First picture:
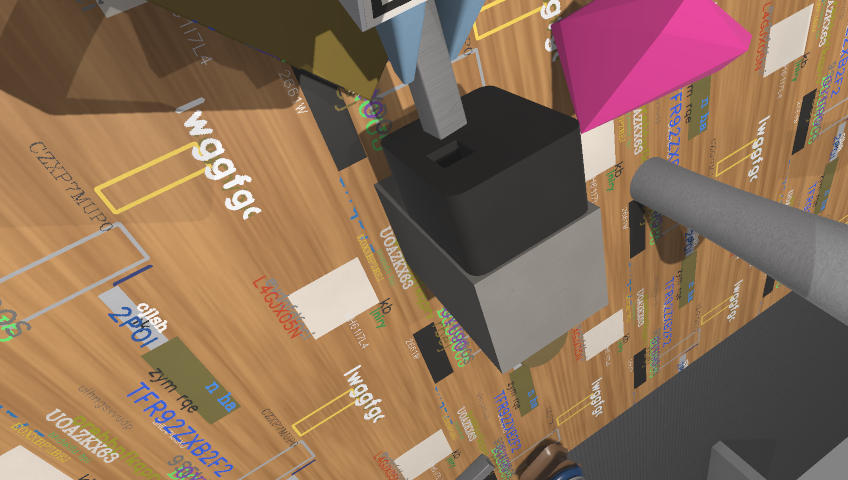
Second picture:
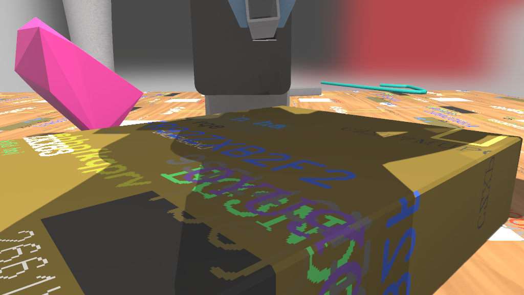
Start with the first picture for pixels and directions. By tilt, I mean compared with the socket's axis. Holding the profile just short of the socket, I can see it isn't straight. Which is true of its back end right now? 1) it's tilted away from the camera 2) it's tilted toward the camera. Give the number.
2

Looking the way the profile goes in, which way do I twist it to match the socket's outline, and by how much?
Clockwise, 5°

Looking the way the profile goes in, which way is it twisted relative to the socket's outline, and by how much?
Counterclockwise, 5°

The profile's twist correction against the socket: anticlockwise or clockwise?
The twist correction is clockwise.

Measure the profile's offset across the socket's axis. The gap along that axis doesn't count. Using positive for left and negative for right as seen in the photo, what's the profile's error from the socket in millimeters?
-0.7 mm

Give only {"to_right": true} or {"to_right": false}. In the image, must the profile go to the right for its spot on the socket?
{"to_right": false}

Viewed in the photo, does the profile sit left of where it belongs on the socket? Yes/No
No

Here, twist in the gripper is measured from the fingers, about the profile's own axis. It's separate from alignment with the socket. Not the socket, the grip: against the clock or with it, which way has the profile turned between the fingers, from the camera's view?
against
